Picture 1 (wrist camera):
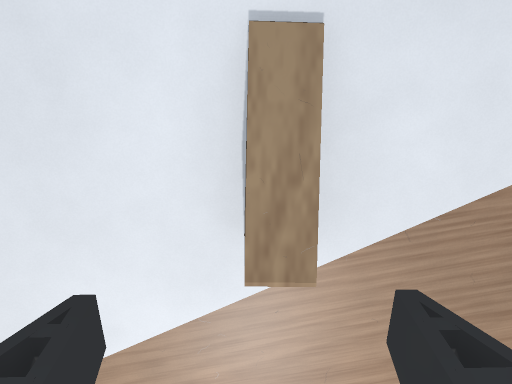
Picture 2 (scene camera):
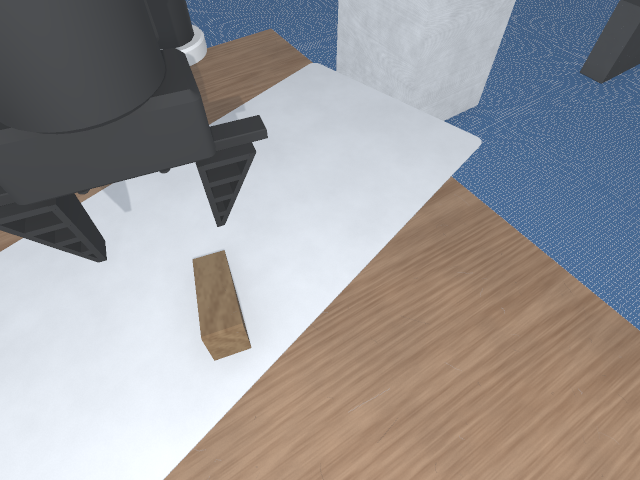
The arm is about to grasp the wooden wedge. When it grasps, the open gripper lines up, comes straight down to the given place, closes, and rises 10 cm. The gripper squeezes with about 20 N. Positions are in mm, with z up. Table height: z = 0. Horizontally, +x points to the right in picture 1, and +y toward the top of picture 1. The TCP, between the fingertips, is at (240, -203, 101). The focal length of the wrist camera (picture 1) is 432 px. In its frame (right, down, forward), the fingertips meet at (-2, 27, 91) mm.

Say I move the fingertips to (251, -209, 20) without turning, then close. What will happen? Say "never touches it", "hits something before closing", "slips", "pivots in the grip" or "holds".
holds
